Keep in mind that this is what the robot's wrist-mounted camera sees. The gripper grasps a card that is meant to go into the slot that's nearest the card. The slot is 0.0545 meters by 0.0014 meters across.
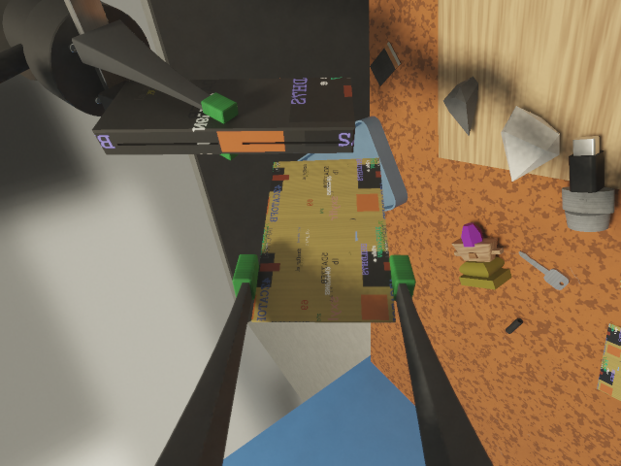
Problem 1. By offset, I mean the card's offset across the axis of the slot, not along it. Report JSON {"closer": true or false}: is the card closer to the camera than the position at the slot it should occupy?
{"closer": false}
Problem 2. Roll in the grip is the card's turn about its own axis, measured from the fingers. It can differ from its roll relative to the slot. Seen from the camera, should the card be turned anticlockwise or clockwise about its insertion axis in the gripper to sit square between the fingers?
Clockwise
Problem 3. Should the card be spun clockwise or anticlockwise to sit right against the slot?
clockwise
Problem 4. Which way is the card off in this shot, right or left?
It's off to the right.
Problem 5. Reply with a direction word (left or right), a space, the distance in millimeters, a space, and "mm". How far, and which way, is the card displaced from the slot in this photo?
right 17.0 mm
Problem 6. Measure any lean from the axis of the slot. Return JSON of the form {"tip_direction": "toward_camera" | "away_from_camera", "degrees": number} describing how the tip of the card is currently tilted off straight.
{"tip_direction": "toward_camera", "degrees": 4.9}
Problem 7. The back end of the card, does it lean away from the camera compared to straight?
Yes
